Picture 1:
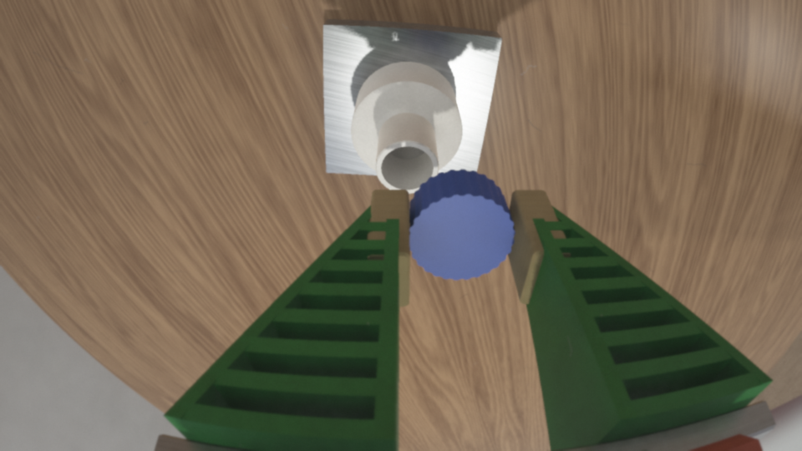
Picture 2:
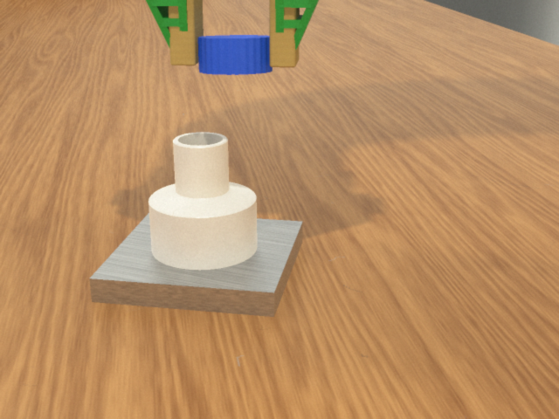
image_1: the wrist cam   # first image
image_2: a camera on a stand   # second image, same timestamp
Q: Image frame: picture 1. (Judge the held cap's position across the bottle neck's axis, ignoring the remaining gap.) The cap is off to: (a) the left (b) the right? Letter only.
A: b
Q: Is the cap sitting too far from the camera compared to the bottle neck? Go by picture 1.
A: No
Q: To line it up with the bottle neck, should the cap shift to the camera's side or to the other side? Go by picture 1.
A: the other side
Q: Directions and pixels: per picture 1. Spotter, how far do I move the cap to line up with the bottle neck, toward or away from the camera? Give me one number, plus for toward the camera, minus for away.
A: -1.2 mm
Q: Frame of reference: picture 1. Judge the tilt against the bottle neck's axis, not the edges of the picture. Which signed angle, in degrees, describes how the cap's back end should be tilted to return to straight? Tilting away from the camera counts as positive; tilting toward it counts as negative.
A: +6°
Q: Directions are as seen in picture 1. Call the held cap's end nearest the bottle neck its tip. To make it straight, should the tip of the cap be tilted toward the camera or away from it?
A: The tip should be tilted 6° toward the camera.
